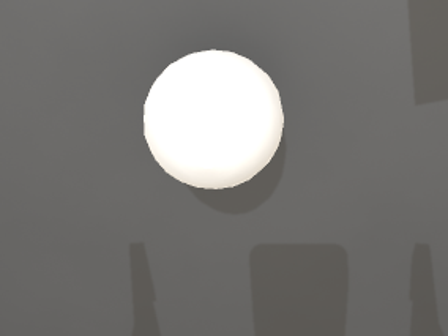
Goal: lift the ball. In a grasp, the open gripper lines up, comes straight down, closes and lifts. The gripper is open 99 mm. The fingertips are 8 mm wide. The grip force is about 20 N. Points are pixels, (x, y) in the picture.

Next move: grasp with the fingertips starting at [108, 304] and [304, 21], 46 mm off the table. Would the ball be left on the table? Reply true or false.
true
